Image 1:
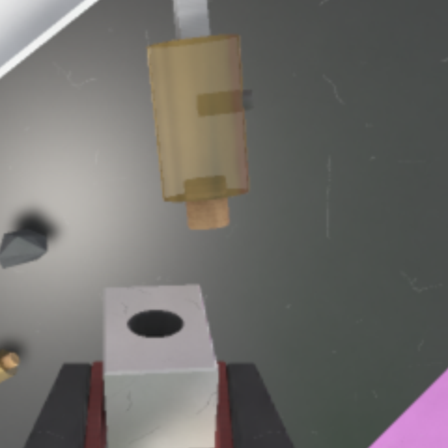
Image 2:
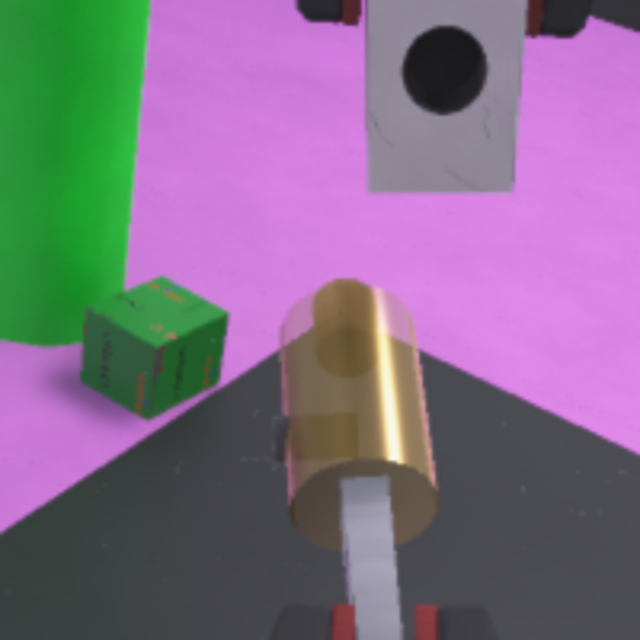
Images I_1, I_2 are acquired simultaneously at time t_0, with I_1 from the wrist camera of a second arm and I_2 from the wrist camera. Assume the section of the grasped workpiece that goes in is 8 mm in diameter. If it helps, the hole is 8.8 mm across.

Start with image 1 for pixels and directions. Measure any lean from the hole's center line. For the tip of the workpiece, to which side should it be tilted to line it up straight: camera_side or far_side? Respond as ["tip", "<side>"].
["tip", "far_side"]

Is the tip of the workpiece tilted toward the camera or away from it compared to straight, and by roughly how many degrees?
Toward the camera, 14°

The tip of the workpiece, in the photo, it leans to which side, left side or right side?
right

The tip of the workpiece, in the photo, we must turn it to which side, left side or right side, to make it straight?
left

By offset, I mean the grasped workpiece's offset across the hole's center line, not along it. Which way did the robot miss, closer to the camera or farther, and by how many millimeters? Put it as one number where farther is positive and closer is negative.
+26 mm

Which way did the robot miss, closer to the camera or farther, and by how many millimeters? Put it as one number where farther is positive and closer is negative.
+26 mm
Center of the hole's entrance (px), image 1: (155, 323)
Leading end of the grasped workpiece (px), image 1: (208, 226)
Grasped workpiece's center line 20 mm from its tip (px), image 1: (199, 115)
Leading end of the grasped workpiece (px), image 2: (344, 301)
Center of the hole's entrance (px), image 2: (444, 71)
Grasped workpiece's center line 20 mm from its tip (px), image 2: (355, 423)
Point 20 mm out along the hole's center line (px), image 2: (450, 142)
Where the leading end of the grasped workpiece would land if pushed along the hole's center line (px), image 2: (345, 275)
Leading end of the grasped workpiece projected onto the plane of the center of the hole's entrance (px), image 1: (207, 259)

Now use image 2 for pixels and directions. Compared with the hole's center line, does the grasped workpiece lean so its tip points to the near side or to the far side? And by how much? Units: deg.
15 degrees to the near side

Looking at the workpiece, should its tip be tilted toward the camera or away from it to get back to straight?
away

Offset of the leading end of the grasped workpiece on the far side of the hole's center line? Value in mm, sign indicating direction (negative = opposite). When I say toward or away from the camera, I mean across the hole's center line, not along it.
+25

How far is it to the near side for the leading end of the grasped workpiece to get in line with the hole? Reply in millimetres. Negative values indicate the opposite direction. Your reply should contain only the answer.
+25

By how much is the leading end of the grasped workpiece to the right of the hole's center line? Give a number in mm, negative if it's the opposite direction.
-12

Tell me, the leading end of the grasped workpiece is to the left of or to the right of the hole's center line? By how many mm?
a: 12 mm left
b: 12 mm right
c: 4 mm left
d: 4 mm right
a

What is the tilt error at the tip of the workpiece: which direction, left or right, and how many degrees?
Left, 5°
